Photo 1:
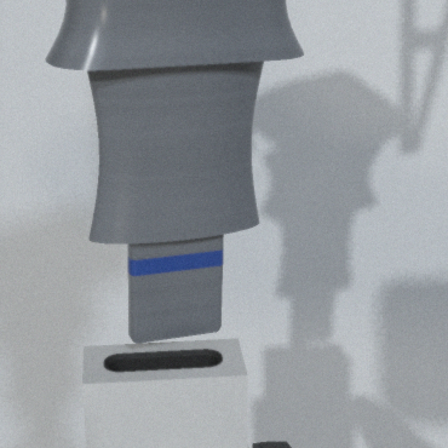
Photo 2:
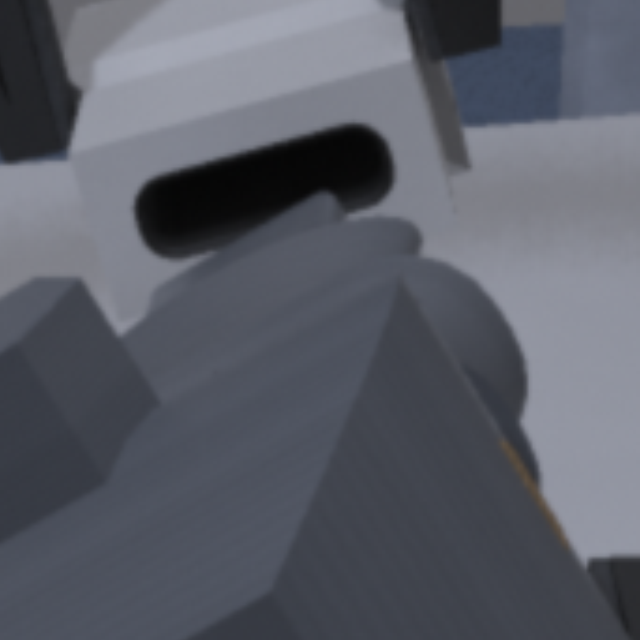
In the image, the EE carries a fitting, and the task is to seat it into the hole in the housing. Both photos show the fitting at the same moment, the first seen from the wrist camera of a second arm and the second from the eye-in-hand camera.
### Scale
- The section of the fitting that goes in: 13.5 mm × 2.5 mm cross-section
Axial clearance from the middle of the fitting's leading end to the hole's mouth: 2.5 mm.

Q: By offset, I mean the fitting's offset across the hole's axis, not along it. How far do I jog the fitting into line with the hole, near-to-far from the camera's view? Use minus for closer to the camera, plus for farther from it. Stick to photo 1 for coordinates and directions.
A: -3 mm
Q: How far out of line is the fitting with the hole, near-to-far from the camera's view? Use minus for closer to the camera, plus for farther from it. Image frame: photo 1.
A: +3 mm
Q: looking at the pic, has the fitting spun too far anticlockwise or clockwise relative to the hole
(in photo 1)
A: anticlockwise
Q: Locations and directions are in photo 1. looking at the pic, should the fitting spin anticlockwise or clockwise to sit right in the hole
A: clockwise
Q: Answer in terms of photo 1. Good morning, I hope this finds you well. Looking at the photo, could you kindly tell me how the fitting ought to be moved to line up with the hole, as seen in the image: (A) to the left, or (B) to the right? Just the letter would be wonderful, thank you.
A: A
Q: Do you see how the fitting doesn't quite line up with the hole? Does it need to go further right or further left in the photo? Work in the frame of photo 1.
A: It needs to go further left.
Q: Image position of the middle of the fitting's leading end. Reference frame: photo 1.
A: x=175, y=334
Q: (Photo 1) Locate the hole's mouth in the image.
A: x=163, y=360
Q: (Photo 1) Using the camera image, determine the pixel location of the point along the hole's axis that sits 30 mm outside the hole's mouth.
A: x=156, y=153
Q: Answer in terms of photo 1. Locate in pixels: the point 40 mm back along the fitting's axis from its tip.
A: x=177, y=51
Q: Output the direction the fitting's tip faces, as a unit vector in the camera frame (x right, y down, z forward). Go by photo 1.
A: [-0.01, 0.93, 0.36]
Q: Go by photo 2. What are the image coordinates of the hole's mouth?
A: x=264, y=191
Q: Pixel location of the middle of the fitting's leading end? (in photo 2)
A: x=247, y=255
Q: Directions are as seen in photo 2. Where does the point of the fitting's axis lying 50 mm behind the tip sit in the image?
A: x=203, y=563
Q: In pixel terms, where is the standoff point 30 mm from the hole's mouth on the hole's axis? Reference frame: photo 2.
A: x=262, y=337
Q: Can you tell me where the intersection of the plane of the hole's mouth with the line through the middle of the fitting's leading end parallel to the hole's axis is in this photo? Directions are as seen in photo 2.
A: x=248, y=244
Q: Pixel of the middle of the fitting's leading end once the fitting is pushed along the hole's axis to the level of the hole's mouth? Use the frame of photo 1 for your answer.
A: x=175, y=349
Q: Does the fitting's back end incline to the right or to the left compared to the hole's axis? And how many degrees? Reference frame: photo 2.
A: left, 2 deg
